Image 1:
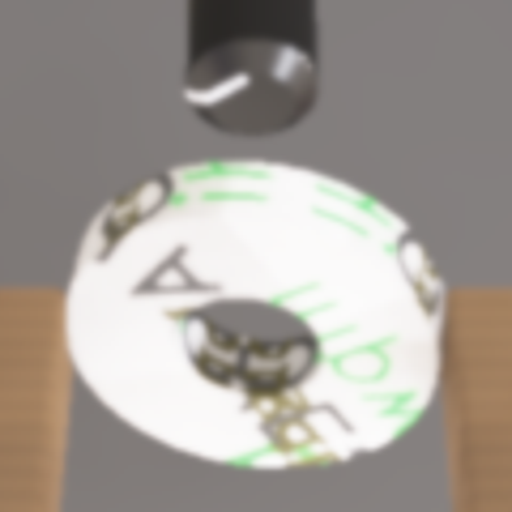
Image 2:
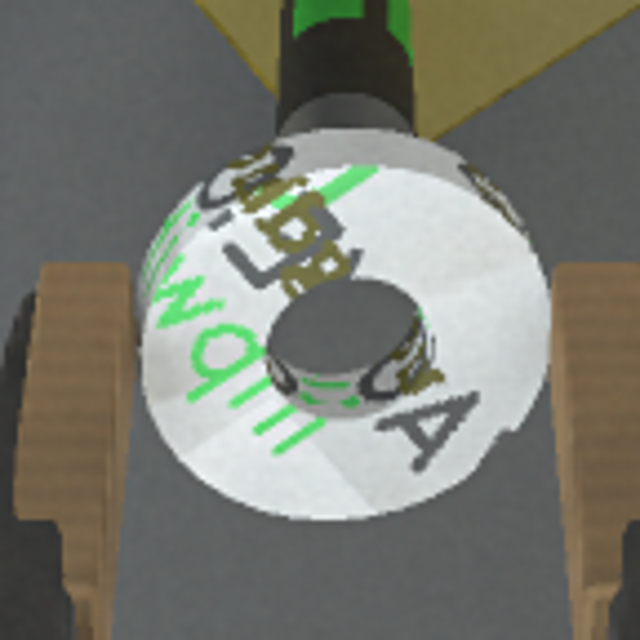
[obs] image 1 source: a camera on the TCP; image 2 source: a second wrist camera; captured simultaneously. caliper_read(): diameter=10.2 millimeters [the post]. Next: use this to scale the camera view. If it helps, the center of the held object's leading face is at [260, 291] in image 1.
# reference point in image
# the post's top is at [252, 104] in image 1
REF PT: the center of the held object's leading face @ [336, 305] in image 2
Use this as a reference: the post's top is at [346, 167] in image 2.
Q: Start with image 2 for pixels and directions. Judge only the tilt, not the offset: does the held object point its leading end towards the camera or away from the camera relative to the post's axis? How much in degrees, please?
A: 0 deg
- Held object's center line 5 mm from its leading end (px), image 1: [250, 344]
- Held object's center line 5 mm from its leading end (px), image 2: [348, 346]
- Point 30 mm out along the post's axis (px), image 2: [347, 401]
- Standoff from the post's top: 19.1 mm
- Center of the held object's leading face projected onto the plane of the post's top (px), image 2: [337, 165]
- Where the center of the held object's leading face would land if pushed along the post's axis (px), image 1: [260, 105]
